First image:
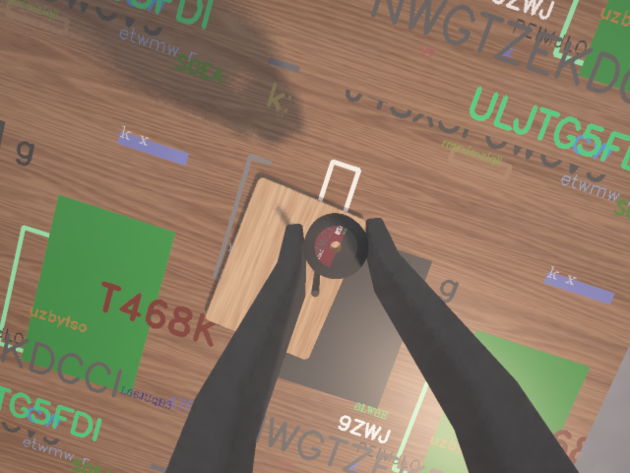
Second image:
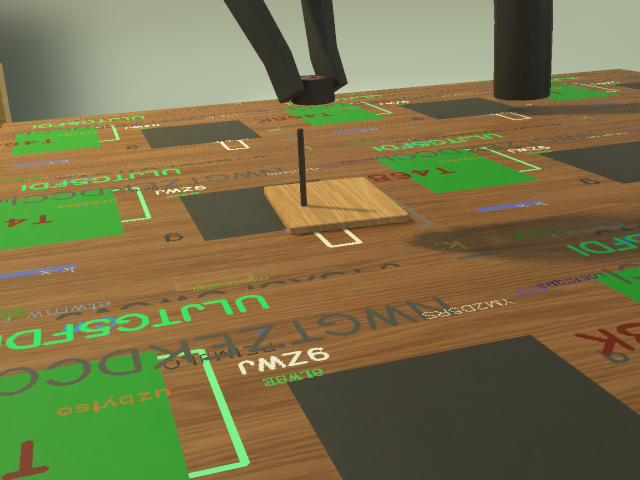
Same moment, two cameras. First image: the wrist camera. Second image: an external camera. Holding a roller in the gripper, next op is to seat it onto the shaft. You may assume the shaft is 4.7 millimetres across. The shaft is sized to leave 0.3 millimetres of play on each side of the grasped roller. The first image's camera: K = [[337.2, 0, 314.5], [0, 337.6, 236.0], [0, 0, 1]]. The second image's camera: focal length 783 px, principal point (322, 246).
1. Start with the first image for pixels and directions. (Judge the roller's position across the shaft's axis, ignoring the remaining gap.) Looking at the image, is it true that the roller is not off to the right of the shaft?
No

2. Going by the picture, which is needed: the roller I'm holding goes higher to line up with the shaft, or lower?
lower

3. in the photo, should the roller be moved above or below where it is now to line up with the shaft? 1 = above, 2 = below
2
